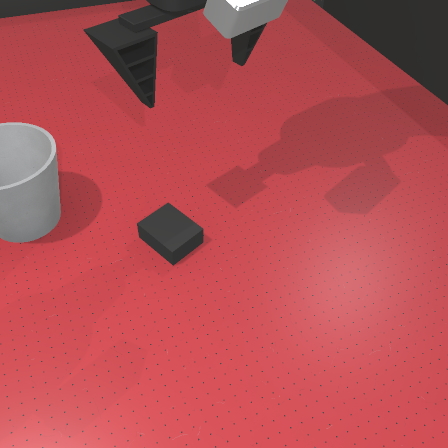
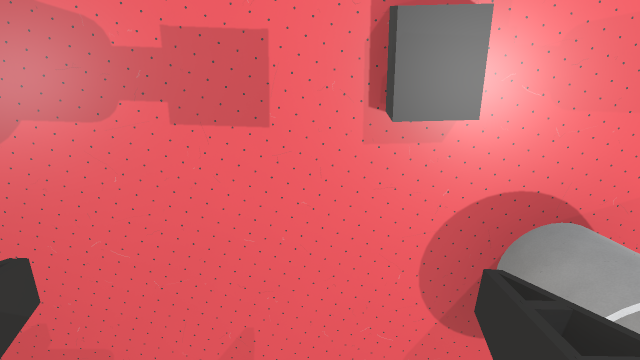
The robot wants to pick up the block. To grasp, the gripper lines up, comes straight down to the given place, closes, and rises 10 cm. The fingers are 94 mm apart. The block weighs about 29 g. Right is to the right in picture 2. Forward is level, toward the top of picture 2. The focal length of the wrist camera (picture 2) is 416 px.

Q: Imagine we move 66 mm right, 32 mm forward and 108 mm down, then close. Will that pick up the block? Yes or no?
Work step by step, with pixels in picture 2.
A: Open fingertips: [331, 62] and [550, 70]
Their height above the table: 12 mm
Way in: clear.
The fingers overlap it by 7 mm from their tips.
Width at the pads: 37 mm
Once gripped, the pads press on it head-on.
Weight: about 29 g
Center of mass: [434, 62], 1 mm horizontally from the middle of where it's gripped
The pads can hold that.
Answer: Yes

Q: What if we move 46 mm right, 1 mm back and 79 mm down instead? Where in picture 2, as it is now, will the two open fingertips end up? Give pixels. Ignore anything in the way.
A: [281, 158] and [522, 165]

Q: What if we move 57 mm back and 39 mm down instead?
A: [146, 349] and [415, 354]

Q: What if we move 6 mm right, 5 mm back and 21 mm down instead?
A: [110, 247] and [469, 255]
